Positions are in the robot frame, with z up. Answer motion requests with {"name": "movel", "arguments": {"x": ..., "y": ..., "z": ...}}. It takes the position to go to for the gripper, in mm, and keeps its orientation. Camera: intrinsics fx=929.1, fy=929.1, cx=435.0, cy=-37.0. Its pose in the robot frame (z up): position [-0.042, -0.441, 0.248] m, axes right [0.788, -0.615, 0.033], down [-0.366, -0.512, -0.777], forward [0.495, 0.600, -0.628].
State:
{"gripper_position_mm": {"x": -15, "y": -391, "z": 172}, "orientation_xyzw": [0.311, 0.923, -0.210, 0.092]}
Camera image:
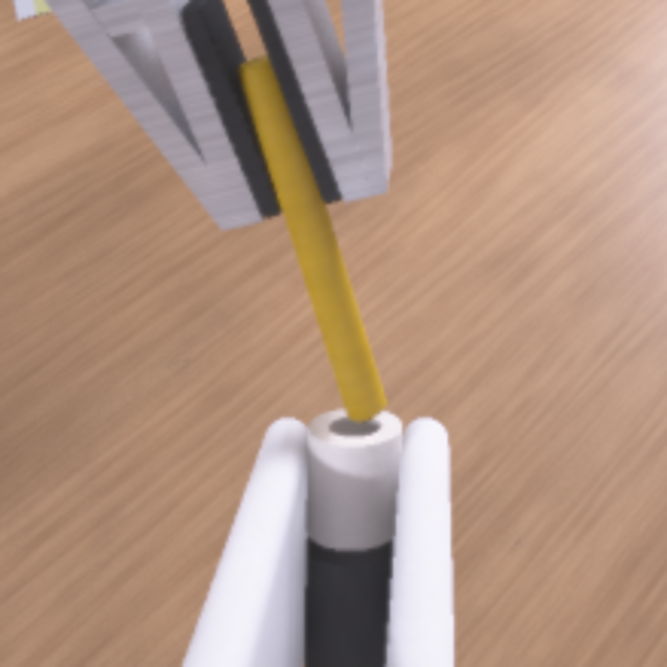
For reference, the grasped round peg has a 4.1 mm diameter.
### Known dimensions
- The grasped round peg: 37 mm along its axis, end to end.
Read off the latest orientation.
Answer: [0.311, 0.923, -0.210, 0.092]
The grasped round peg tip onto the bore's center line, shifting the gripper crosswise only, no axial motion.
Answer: {"name": "movel", "arguments": {"x": -17, "y": -391, "z": 173}}
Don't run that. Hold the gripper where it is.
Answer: {"name": "movel", "arguments": {"x": -15, "y": -391, "z": 172}}
